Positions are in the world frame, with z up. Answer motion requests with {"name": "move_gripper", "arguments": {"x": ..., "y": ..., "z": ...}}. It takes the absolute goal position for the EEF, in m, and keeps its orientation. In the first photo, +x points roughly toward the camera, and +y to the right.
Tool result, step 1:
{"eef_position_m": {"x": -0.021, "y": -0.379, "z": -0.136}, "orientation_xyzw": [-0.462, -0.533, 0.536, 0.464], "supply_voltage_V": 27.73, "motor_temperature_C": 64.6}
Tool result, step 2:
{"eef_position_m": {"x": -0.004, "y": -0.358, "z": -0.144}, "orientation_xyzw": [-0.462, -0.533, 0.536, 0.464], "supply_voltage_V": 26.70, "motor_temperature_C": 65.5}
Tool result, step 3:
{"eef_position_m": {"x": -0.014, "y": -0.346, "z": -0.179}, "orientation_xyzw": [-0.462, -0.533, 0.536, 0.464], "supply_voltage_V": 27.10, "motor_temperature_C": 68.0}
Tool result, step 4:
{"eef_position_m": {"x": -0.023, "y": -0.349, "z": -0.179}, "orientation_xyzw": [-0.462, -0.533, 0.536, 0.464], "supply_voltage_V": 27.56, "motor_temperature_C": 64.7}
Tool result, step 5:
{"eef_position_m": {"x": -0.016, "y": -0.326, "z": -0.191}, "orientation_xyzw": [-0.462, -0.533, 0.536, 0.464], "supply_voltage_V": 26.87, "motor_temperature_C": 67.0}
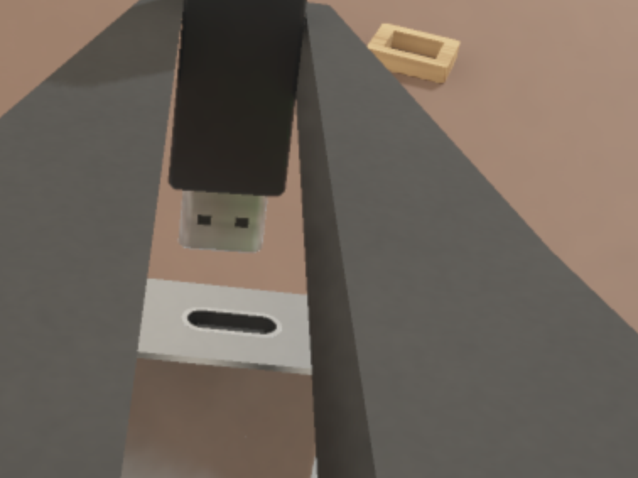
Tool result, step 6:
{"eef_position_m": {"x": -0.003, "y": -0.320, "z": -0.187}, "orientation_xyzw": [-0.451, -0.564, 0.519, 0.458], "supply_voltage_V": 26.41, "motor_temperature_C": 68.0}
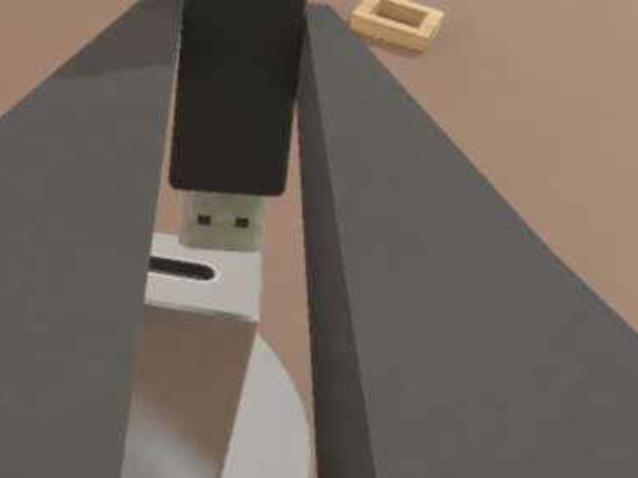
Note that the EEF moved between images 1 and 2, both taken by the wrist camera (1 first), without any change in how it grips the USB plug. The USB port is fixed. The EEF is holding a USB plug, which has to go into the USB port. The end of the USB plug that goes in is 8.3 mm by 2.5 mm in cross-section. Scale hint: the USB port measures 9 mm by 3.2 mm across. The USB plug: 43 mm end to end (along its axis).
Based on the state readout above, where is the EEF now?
{"x": -0.003, "y": -0.320, "z": -0.187}

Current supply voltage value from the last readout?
26.41 V

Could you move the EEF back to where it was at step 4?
{"name": "move_gripper", "arguments": {"x": -0.023, "y": -0.349, "z": -0.179}}
